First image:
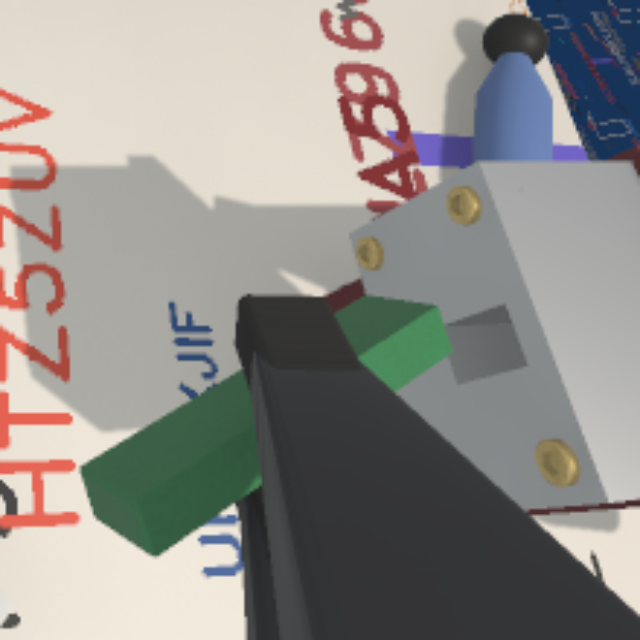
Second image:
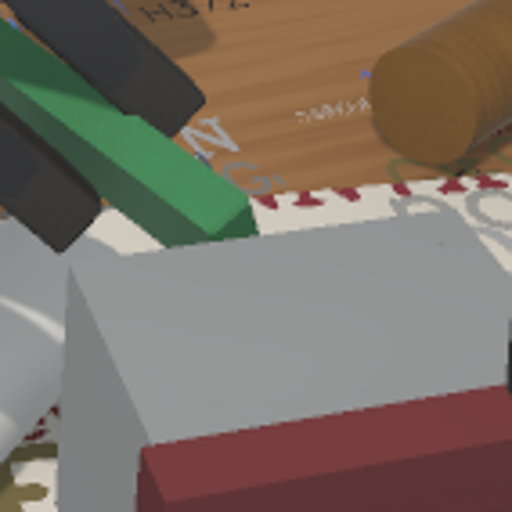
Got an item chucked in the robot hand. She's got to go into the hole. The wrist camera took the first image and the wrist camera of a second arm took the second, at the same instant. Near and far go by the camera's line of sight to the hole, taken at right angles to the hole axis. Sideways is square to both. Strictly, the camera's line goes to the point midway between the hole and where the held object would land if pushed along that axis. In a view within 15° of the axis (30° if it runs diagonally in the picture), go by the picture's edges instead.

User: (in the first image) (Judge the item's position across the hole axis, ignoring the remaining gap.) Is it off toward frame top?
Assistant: Yes
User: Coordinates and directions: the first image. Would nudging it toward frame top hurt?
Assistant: Yes
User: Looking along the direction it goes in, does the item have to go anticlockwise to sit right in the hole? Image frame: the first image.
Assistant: Yes
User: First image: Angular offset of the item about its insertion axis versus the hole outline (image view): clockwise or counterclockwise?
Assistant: clockwise
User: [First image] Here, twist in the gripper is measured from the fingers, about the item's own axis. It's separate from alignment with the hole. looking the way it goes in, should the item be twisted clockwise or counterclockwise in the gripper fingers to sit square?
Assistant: clockwise
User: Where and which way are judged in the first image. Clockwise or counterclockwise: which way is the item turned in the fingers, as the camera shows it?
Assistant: counterclockwise
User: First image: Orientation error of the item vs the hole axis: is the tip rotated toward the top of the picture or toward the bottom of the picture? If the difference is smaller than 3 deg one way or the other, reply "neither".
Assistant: Up
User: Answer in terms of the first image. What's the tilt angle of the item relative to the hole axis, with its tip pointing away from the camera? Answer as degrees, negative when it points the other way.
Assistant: 5
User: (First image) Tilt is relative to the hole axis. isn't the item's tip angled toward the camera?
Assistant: no
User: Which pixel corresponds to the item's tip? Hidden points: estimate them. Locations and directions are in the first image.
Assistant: (409, 320)
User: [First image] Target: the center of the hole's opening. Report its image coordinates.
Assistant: (480, 345)
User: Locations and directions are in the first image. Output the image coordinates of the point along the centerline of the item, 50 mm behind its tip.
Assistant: (160, 481)
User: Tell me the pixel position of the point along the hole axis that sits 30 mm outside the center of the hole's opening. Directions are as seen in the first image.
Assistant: (317, 356)
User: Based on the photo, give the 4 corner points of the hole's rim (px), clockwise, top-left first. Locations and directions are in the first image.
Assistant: (438, 327), (505, 303), (528, 366), (457, 384)
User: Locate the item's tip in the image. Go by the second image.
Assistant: (241, 250)
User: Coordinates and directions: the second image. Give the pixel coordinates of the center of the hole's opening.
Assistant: (246, 323)
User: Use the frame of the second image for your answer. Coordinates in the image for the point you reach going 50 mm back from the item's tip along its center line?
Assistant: (11, 75)
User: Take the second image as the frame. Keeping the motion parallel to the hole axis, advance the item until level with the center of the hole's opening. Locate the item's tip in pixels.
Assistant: (278, 311)
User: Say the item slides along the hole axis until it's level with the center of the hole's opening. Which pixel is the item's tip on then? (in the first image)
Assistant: (475, 316)
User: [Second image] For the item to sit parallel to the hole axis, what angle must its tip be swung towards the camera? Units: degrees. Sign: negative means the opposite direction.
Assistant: 12
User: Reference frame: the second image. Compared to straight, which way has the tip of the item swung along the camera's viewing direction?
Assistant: Away from the camera
